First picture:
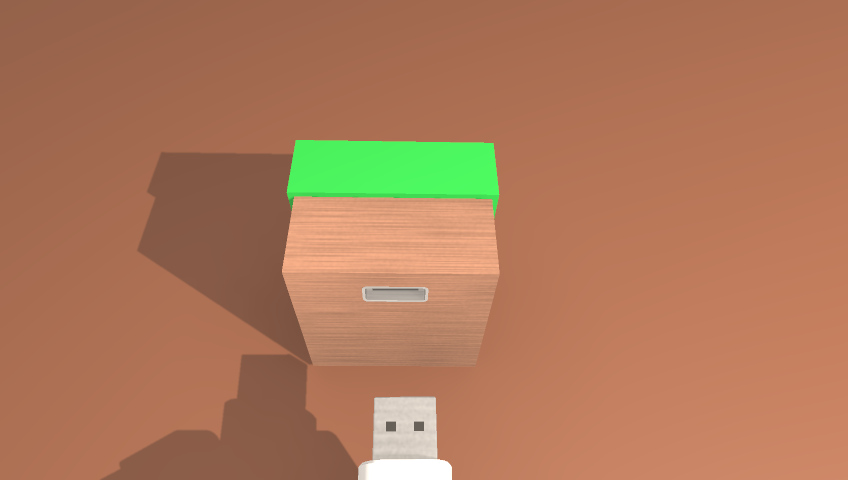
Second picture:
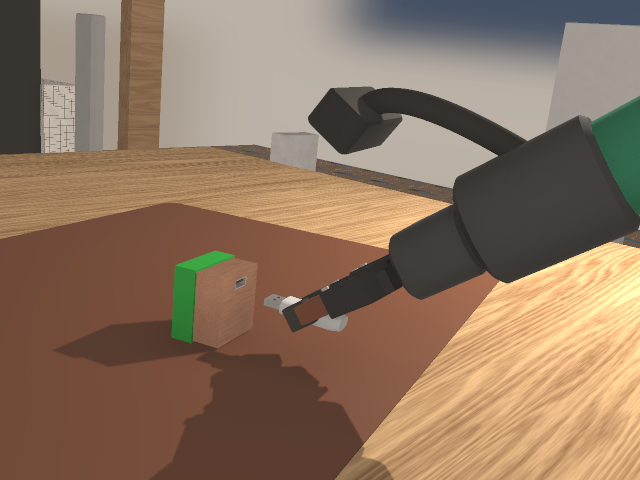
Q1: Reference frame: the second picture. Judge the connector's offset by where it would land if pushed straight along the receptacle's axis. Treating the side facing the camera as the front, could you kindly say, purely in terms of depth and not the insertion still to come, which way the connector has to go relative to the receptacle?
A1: Toward the front

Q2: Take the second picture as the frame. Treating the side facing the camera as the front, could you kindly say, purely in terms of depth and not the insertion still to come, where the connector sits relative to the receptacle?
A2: Behind it

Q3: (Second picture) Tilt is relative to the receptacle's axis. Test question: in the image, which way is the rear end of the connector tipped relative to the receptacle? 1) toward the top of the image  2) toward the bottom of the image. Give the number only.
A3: 2

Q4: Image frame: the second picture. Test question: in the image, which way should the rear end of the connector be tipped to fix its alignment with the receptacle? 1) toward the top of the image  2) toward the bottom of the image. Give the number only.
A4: 1

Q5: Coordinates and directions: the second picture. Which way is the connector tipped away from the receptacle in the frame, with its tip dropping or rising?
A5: rising

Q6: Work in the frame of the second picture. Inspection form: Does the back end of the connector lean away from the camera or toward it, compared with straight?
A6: The back end leans 2.0° away from the camera.

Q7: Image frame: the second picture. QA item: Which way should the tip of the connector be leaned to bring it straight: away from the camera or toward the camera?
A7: The tip should be leaned 2.0° away from the camera.

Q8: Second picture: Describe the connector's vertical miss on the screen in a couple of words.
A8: Too far down

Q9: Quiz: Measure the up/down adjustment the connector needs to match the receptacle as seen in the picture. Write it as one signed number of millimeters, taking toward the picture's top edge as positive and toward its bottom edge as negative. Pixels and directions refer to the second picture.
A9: +5.5 mm

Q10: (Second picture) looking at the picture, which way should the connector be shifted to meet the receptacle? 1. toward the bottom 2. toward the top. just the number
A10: 2
